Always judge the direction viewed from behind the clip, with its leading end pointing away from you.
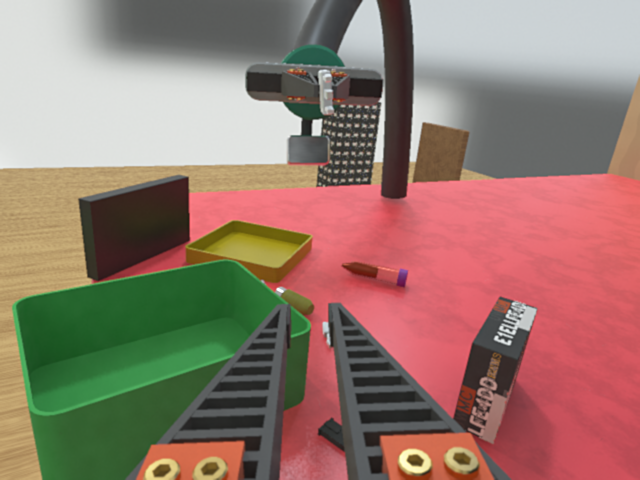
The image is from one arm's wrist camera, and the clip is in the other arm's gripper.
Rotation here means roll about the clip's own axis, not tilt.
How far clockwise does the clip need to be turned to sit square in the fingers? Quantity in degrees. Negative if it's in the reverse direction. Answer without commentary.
-7
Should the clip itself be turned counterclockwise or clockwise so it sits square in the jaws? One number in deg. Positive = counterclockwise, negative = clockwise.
7
